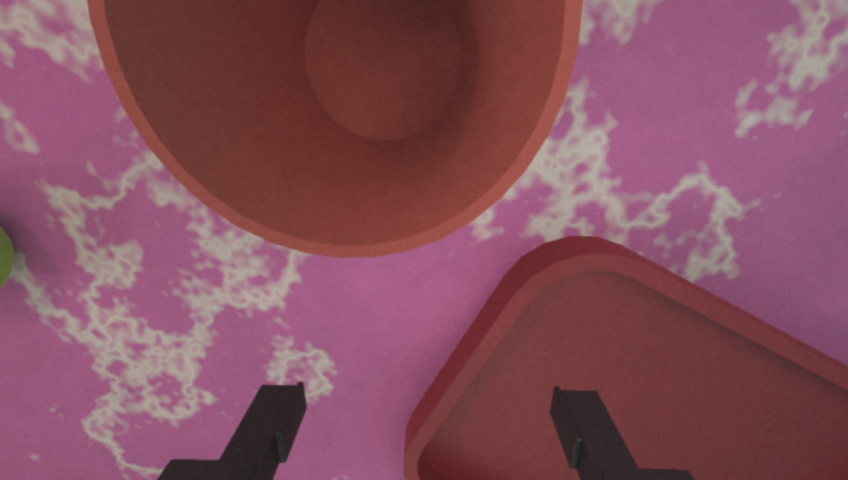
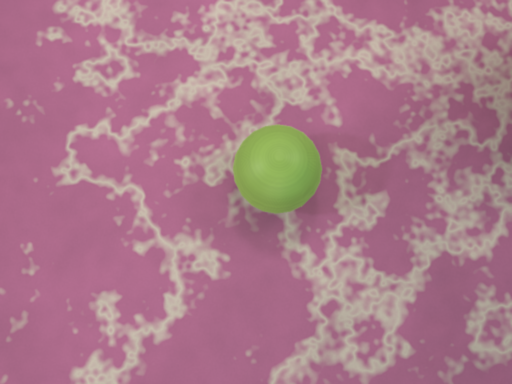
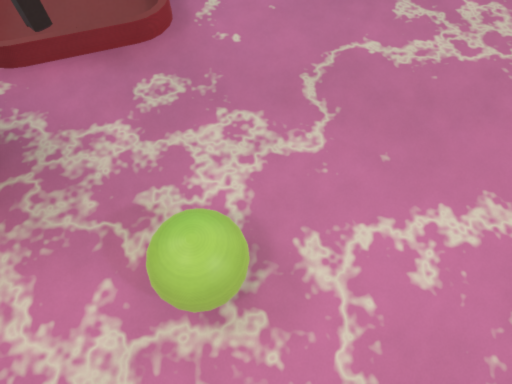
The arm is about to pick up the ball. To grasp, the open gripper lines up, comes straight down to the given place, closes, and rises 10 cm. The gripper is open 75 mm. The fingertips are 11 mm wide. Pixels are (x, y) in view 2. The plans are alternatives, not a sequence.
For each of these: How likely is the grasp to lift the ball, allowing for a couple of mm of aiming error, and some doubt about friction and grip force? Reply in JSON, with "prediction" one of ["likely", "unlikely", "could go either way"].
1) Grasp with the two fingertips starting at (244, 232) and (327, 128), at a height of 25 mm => {"prediction": "likely"}
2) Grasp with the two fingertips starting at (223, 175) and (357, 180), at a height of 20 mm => {"prediction": "likely"}
